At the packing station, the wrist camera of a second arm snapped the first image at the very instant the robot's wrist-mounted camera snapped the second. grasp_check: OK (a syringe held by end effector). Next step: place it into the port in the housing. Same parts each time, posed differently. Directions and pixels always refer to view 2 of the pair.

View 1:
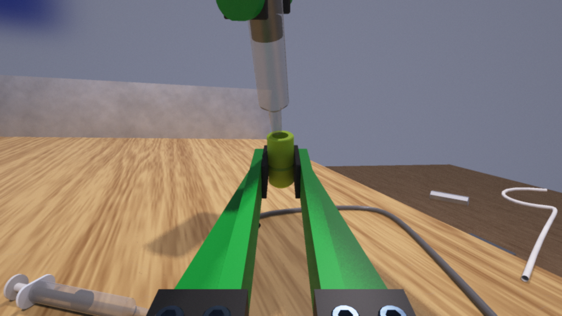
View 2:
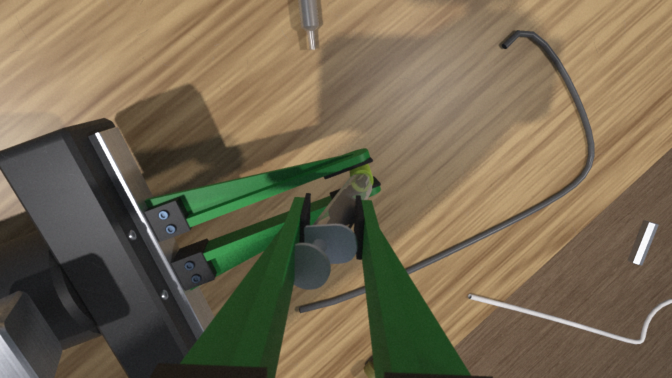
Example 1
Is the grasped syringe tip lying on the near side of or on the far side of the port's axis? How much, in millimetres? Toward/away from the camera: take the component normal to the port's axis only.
Near side, 1.7 mm
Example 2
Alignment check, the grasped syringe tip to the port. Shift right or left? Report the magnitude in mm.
Left, 2.0 mm
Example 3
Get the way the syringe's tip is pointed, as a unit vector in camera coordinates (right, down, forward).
[0.25, -0.31, 0.92]

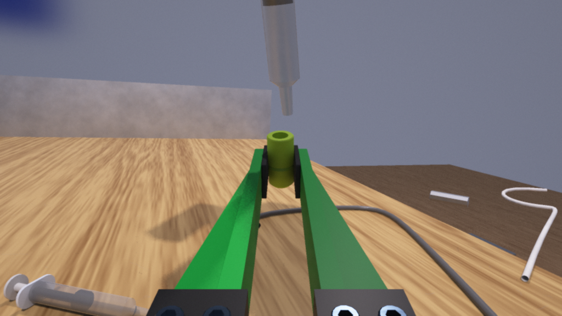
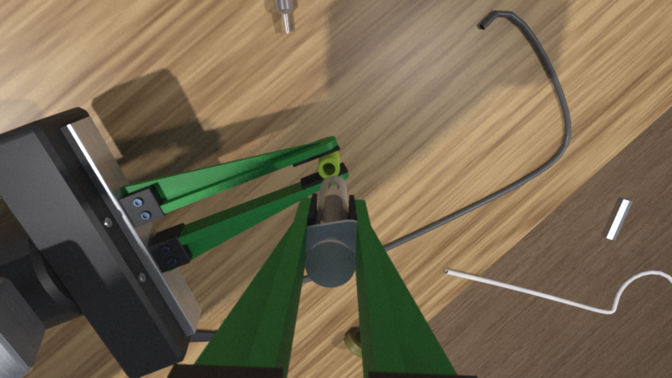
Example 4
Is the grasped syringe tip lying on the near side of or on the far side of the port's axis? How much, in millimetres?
Far side, 2.5 mm
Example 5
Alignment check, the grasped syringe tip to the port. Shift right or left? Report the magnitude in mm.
Left, 2.9 mm
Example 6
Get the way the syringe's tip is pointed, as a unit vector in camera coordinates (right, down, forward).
[0.01, -0.29, 0.96]

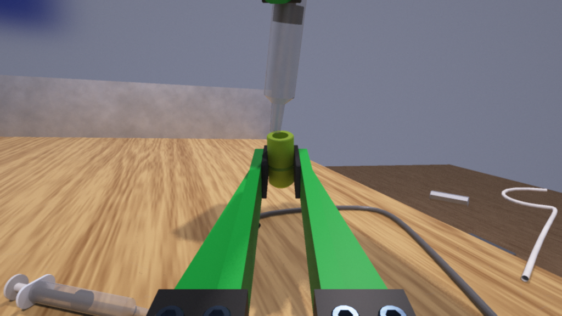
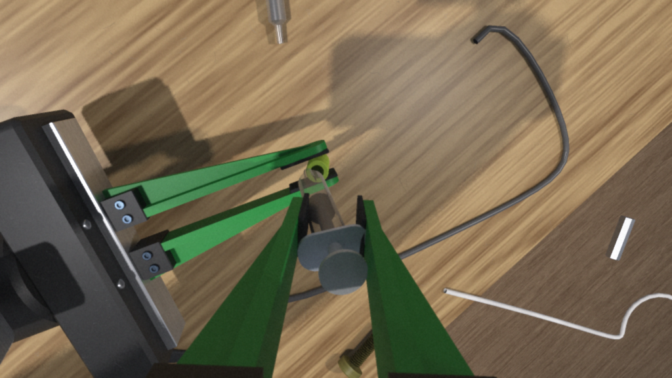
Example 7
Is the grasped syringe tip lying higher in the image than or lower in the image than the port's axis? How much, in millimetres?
Higher, 0.6 mm
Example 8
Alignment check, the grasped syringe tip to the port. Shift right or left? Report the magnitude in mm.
Right, 4.4 mm
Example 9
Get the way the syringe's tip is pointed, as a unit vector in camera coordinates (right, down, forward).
[-0.18, -0.36, 0.92]

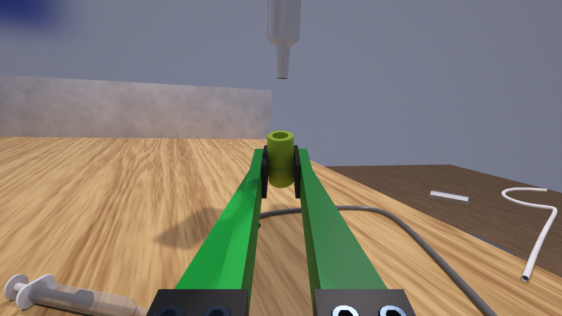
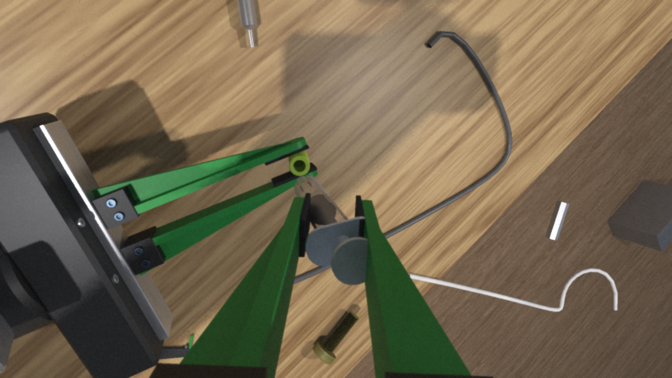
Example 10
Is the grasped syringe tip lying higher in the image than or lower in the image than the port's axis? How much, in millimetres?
Lower, 1.4 mm
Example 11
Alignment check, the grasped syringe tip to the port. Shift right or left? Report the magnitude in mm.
Left, 0.3 mm
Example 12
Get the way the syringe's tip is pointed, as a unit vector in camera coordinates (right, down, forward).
[-0.25, -0.28, 0.93]
